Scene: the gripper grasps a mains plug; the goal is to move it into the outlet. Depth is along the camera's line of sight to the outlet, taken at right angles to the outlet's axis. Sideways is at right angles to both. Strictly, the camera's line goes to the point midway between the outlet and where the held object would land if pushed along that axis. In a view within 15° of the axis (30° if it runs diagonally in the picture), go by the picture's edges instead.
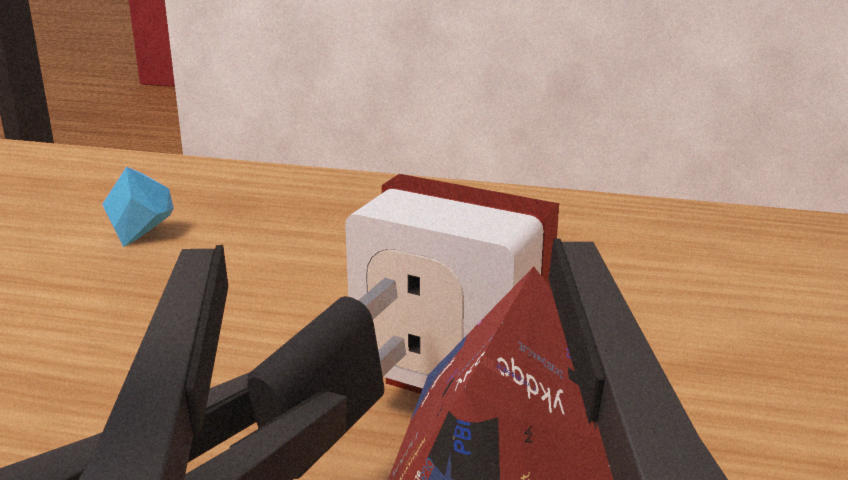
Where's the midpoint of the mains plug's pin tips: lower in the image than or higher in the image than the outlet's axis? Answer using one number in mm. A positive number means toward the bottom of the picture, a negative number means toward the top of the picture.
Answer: -3.5

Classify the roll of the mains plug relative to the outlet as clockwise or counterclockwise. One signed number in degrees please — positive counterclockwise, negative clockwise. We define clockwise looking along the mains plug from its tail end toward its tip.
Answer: 2

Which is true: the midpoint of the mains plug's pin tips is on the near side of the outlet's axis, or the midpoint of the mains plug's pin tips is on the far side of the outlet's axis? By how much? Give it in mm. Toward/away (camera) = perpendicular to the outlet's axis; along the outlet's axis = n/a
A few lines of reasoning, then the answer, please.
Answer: Tip at (396,315), outlet at (414,314)
Gap along the axis ≈ 12.2 mm
Pushed straight in, it lands at (415,299)
Its miss has a component of 11.4 px to the near side
Scale that way ≈ 2.38 px/mm
Offset = 11.4 / 2.38 = 4.8 mm
Answer: 4.8 mm to the near side

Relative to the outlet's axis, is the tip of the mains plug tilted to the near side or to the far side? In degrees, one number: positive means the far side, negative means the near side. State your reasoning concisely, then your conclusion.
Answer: If it were straight, the mains plug would be seen about 41° from end-on
It's seen about 52° from end-on
Its tail end leans 52 - 41 = 11° to the far side, so its tip points to the near side
Answer: -11
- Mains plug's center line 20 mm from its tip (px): (357,351)
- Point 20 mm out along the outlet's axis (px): (383,343)
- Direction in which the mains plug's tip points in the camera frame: [0.56, -0.47, 0.68]
